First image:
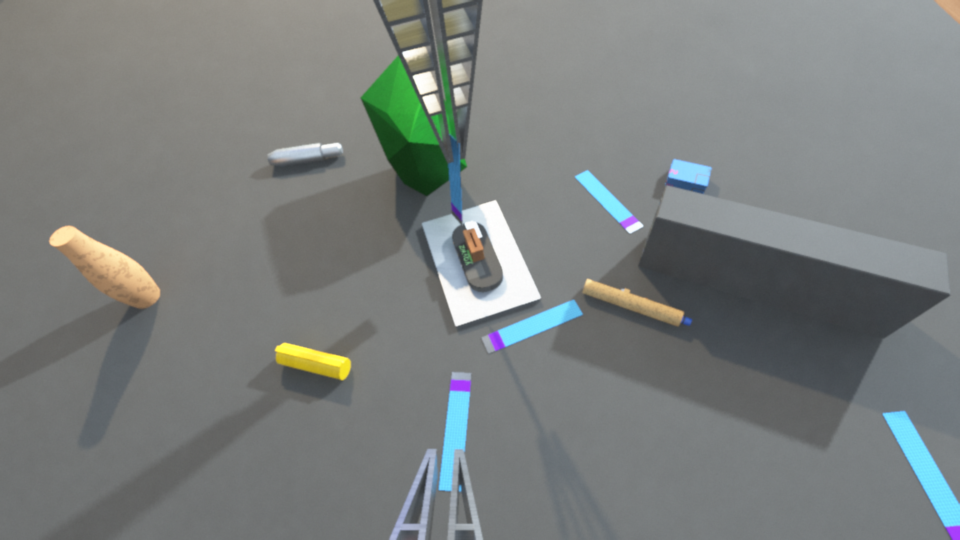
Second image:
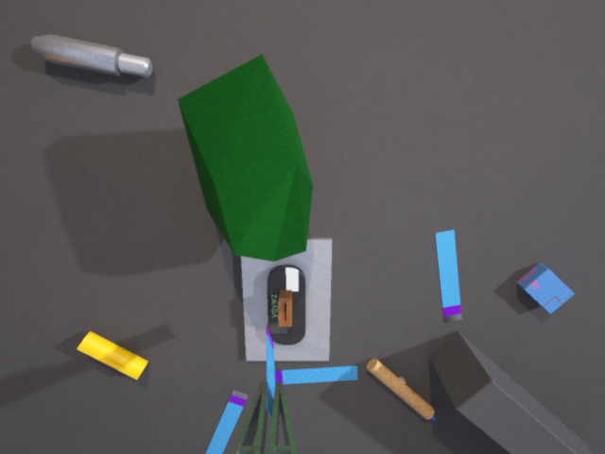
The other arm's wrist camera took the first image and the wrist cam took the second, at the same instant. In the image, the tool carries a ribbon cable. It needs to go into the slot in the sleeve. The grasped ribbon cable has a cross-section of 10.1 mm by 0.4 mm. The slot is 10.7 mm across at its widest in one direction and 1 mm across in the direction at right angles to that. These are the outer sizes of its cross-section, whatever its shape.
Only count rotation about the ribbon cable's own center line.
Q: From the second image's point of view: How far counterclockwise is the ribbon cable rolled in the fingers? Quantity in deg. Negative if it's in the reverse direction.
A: 17

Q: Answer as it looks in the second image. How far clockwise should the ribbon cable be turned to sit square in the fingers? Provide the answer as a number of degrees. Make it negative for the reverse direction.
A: 17

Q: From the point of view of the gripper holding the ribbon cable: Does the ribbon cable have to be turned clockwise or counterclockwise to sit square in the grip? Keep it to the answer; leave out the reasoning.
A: Clockwise

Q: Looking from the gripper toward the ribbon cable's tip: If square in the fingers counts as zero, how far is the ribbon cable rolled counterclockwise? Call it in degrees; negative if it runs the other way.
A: 17

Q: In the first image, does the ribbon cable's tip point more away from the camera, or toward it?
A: Away
